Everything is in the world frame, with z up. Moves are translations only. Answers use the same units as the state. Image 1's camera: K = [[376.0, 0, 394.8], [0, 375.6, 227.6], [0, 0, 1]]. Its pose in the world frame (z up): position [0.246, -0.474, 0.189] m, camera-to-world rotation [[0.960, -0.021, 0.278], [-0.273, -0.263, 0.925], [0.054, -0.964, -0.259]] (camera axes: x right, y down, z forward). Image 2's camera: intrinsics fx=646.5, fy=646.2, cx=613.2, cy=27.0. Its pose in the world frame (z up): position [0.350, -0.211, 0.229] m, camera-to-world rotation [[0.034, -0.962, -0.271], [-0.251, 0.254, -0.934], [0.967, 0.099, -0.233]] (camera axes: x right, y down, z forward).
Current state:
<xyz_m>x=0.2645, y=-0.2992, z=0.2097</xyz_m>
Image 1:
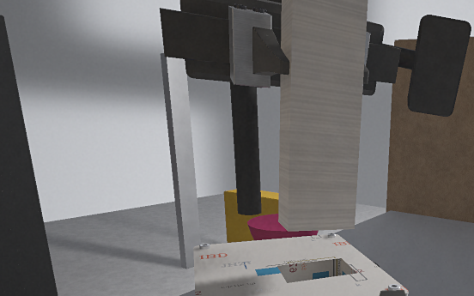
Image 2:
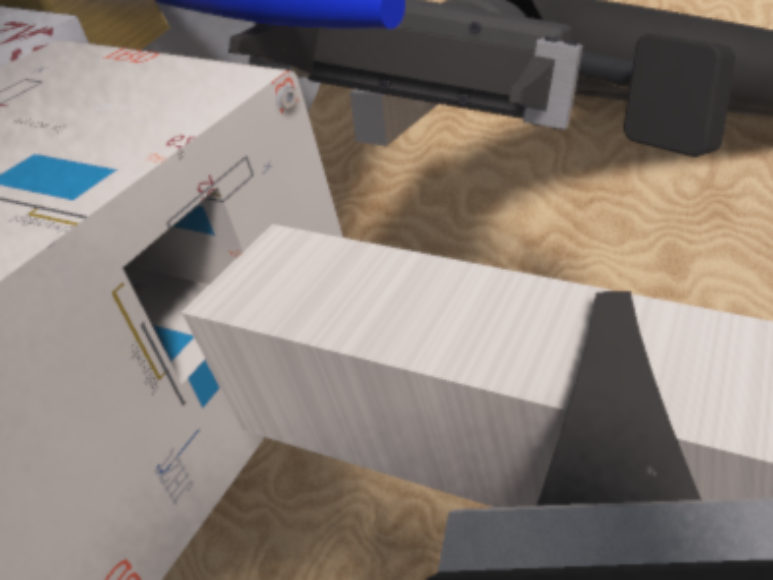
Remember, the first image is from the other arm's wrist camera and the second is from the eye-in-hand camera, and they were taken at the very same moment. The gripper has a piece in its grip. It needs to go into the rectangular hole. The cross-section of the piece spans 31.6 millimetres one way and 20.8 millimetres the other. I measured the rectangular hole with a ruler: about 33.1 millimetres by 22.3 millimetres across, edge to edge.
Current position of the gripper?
x=0.2645, y=-0.2992, z=0.2097
